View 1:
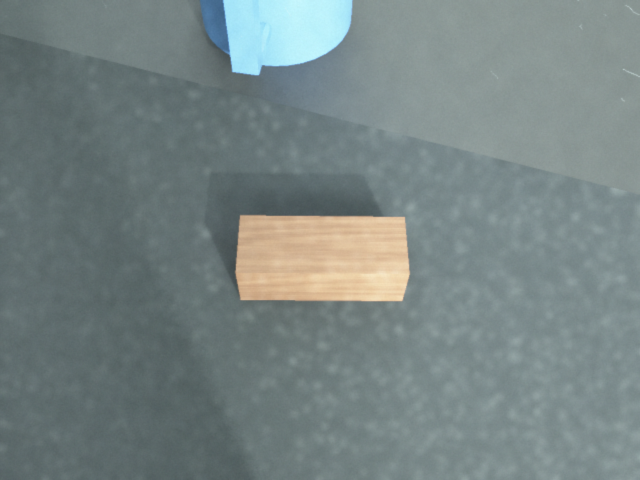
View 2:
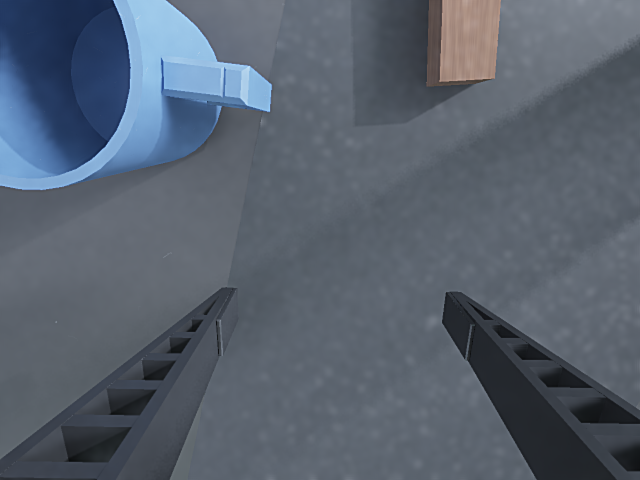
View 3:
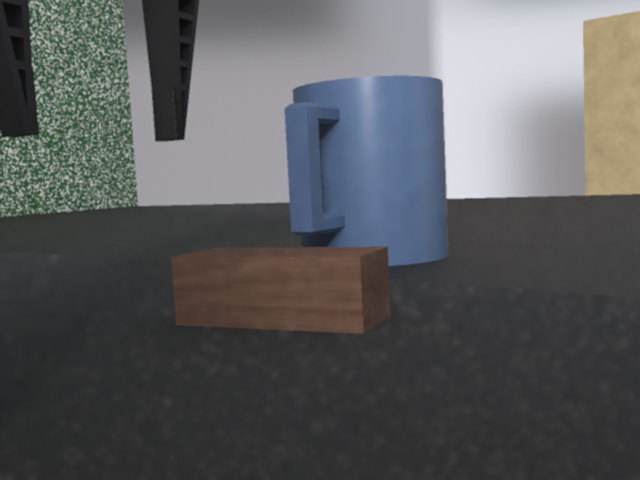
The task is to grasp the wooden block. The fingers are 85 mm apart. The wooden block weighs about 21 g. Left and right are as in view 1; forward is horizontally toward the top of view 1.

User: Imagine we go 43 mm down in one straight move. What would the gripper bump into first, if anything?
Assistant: Nothing
